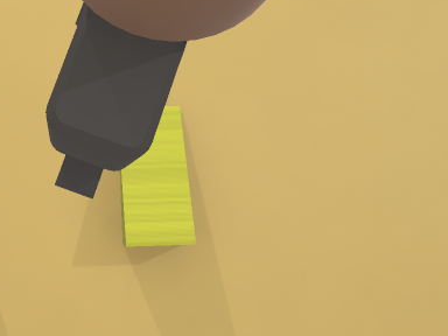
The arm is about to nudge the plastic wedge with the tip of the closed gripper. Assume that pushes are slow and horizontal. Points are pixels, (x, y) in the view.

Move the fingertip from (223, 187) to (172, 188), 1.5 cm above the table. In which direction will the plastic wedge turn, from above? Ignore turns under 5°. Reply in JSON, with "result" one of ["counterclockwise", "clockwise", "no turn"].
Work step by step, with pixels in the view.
In the view, it goes mostly left.
The center of mass is at (154, 191).
The push's line passes through the center of mass.
Pushing left, through the center of mass, slides it with almost no turn.
Answer: {"result": "no turn"}
